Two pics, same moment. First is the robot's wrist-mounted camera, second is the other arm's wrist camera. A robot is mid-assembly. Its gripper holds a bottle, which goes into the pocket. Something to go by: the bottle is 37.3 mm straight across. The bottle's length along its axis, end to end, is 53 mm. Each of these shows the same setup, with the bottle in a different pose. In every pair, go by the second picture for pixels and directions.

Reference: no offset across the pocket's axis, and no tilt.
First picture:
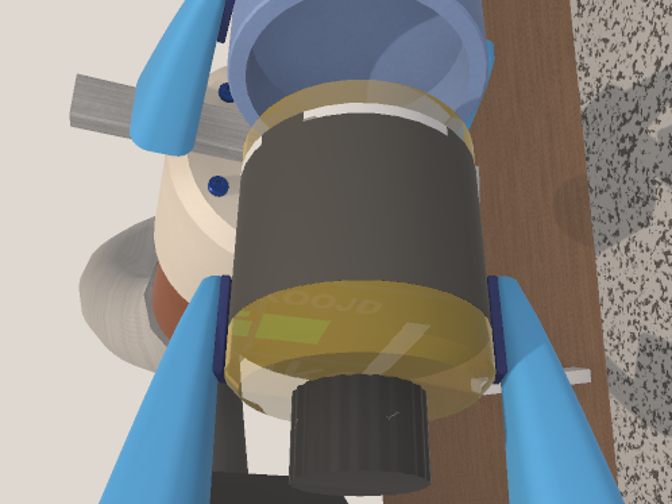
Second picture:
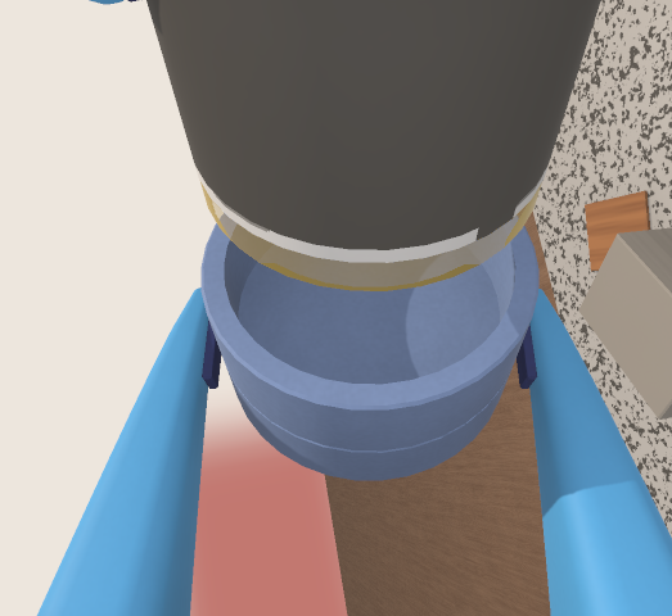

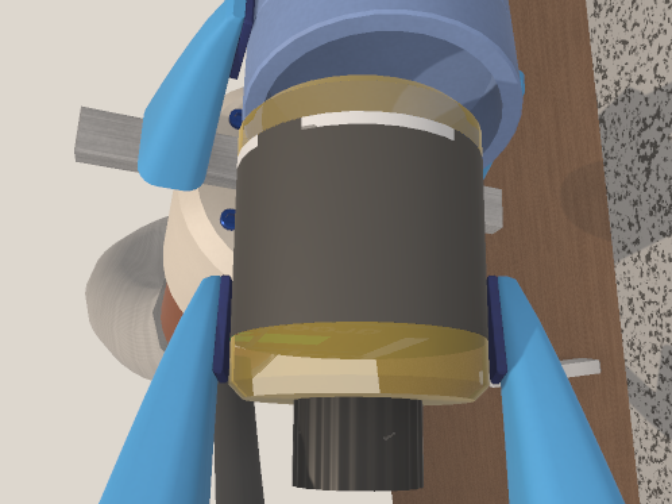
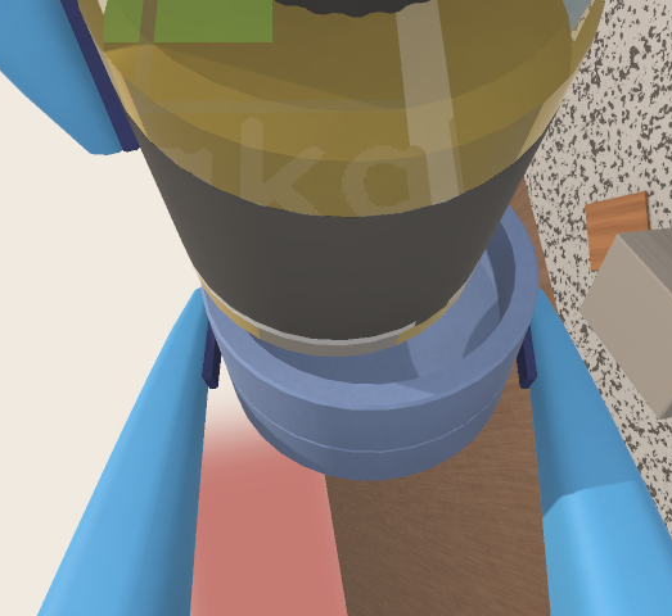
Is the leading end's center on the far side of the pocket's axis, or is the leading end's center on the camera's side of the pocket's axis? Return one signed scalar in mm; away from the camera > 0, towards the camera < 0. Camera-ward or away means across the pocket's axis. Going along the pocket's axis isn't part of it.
2.0
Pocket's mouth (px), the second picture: (369,256)

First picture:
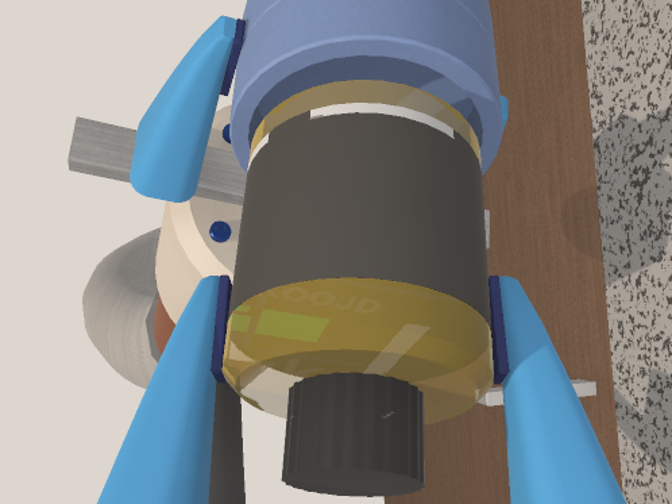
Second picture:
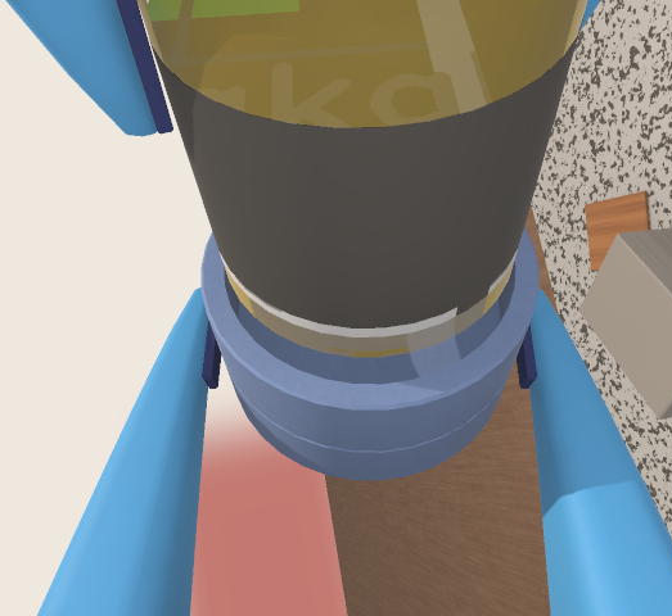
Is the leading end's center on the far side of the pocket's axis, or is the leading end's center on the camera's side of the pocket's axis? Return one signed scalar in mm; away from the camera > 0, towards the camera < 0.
0.3
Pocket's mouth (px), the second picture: (369,256)

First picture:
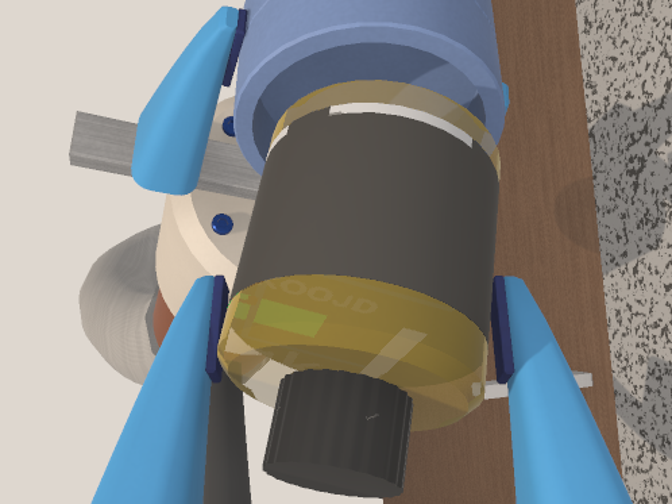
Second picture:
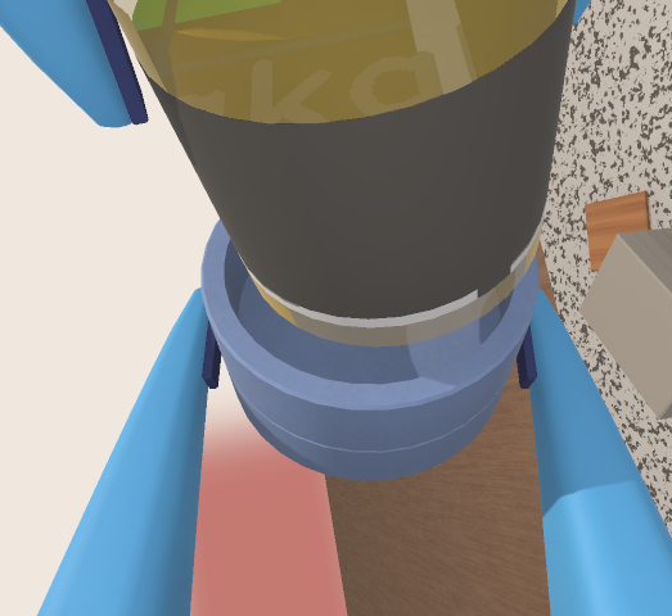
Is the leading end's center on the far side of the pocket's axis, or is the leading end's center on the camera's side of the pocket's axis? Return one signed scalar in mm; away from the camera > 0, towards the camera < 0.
1.0
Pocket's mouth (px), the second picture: (369,256)
